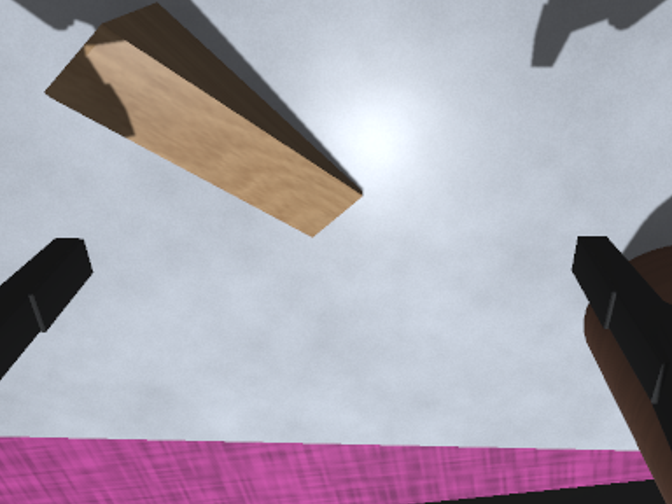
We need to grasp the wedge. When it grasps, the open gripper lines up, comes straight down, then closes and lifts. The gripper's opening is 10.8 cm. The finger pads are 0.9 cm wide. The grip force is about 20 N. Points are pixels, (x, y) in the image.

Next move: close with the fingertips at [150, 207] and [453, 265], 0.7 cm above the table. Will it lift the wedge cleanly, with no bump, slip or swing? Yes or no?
No
